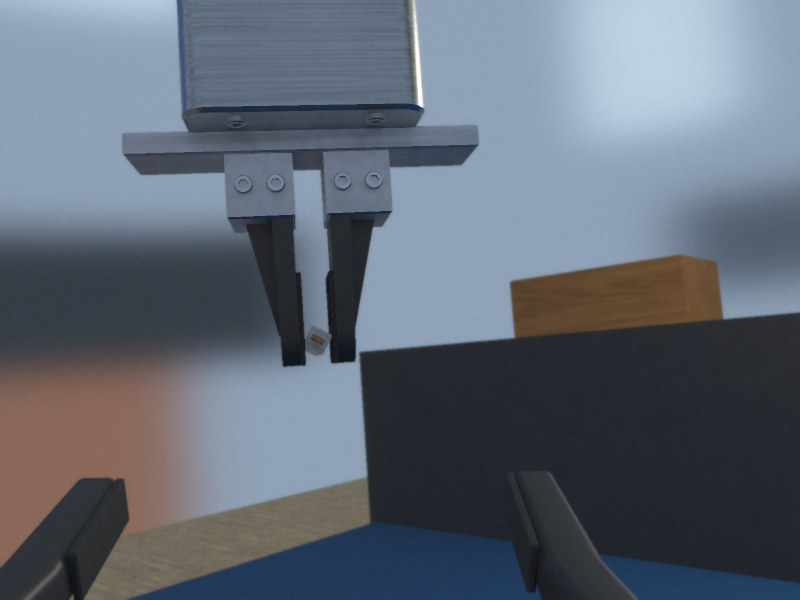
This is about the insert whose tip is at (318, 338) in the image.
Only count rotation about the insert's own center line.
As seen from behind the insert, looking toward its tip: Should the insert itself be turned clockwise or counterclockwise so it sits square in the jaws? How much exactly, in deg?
clockwise, 31 degrees
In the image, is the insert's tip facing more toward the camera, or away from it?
toward
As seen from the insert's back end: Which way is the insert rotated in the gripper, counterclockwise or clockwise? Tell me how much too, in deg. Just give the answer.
counterclockwise, 31 degrees
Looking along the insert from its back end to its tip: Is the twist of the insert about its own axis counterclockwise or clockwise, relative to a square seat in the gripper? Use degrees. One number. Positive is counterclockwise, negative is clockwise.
31
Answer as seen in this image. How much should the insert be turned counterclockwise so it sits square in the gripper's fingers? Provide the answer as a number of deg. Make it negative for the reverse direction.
31
